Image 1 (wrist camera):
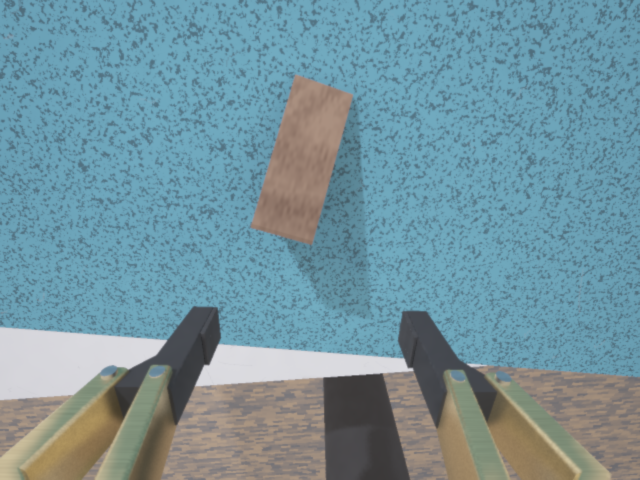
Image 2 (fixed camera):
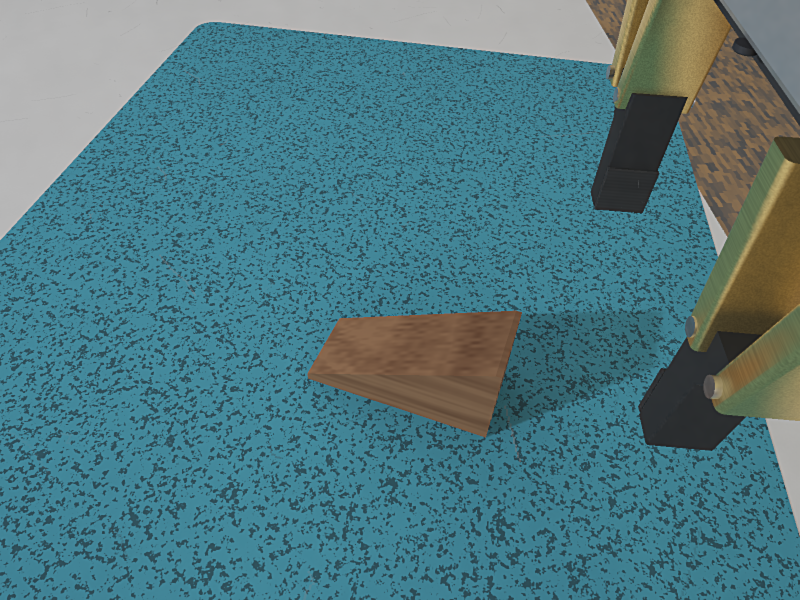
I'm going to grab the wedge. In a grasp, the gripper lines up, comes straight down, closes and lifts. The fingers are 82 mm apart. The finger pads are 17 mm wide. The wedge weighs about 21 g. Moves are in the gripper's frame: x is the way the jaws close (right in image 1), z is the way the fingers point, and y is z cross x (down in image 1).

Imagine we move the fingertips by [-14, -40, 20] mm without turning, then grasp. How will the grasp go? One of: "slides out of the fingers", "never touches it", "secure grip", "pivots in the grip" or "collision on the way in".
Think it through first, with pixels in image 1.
Open fingertips: [194, 224] and [369, 228]
Their height above the table: 25 mm
Way in: clear.
The fingers overlap it by 9 mm from their tips.
Width at the pads: 30 mm
Once gripped, the pads press on it about 10° from head-on.
Weight: about 21 g
Center of mass: [298, 175], 20 mm horizontally from the middle of where it's gripped
The pads can hold that.
Answer: secure grip

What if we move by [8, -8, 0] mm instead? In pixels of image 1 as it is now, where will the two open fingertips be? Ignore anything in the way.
[236, 308] and [419, 312]

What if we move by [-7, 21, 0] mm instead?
[209, 358] and [379, 361]

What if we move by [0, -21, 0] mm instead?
[215, 282] and [406, 286]
